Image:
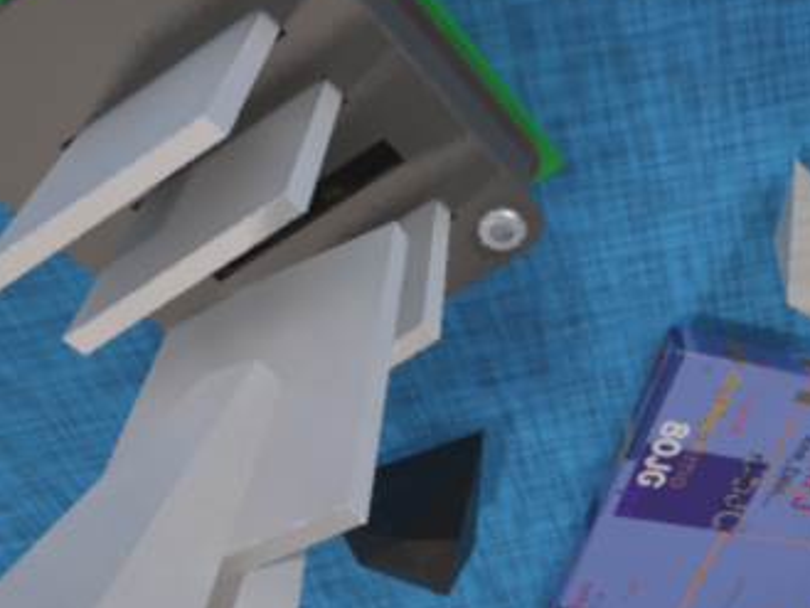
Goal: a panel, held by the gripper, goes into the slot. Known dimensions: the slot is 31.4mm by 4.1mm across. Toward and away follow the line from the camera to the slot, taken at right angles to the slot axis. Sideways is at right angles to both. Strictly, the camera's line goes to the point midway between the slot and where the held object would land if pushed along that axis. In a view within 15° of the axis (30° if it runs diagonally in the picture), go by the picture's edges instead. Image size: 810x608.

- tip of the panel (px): [290, 277]
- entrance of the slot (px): [299, 212]
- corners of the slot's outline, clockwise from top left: [195, 261], [383, 137], [406, 161], [219, 282]
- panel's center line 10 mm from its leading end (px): [276, 326]
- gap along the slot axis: 13.6 mm
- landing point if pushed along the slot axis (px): [308, 220]
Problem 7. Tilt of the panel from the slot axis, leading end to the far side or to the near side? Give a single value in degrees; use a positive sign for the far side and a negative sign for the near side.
0
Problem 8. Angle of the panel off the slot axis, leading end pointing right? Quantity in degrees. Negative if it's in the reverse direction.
0
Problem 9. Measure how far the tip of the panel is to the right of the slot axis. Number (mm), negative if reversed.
1.3
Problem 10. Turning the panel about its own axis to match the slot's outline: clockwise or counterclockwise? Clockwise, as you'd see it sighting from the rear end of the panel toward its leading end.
counterclockwise
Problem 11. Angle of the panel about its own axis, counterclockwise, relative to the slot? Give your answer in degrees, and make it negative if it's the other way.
-9
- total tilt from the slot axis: 0°
